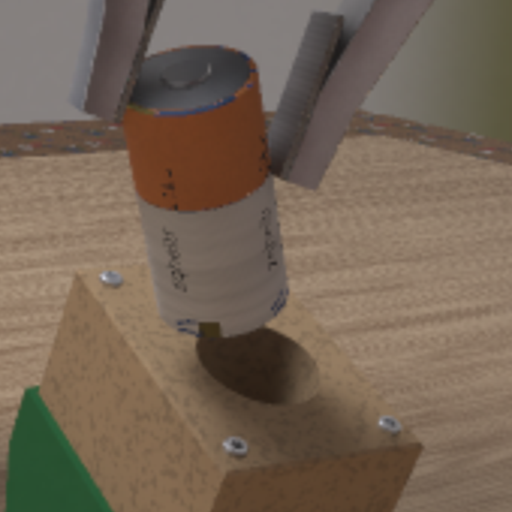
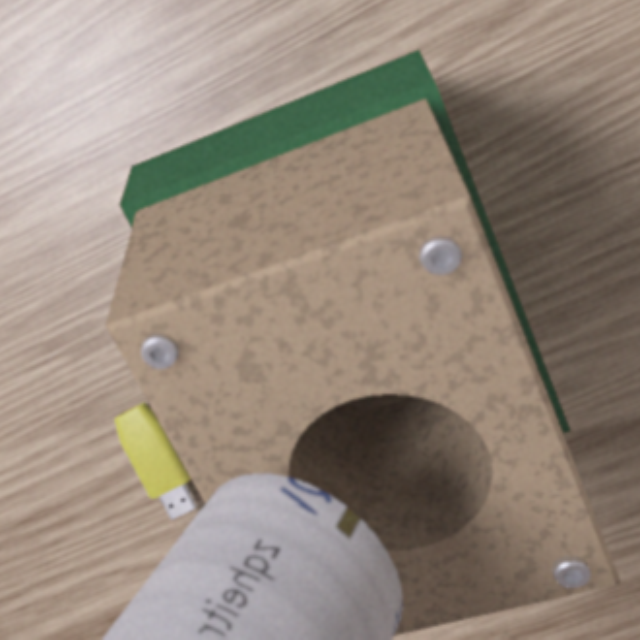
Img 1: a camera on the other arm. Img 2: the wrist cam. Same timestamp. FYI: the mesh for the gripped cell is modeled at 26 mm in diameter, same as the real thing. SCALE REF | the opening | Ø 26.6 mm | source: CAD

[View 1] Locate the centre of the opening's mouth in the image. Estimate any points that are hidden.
[258, 361]
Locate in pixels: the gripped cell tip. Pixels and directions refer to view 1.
[222, 298]
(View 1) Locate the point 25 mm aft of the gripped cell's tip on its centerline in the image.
[205, 192]
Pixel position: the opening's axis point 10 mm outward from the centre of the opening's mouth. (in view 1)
[273, 323]
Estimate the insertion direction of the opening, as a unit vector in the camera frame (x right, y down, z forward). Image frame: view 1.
[-0.24, 0.83, 0.50]
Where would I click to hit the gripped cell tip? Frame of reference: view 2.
[298, 564]
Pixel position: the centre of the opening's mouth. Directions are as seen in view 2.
[388, 475]
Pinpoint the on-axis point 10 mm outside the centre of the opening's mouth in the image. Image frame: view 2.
[398, 531]
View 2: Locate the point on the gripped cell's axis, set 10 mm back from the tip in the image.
[263, 622]
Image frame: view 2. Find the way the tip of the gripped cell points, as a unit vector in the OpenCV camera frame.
[0.52, -0.35, 0.78]
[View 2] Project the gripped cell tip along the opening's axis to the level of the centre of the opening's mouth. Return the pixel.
[294, 480]
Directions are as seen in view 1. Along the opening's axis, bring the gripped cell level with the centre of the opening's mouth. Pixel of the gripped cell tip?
[201, 356]
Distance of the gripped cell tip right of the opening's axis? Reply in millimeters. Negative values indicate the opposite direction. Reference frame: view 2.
-12
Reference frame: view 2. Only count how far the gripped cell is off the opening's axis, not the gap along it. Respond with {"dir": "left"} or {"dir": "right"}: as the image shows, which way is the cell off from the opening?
{"dir": "left"}
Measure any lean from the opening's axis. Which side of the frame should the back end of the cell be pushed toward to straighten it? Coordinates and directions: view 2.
Right
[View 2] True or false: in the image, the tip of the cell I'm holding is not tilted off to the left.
True
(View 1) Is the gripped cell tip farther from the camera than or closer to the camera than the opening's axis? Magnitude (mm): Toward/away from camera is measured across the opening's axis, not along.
6 mm closer
